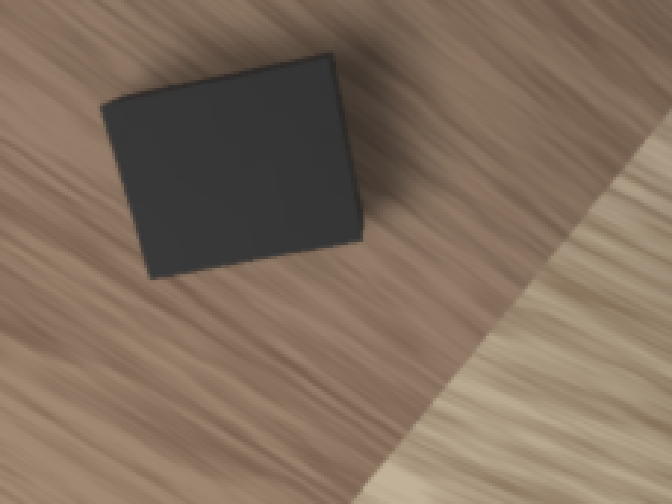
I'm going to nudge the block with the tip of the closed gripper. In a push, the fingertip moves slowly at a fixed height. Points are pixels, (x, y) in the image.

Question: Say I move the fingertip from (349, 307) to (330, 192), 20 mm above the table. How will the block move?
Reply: It slides, and turns counterclockwise by about 20° (seen from above).
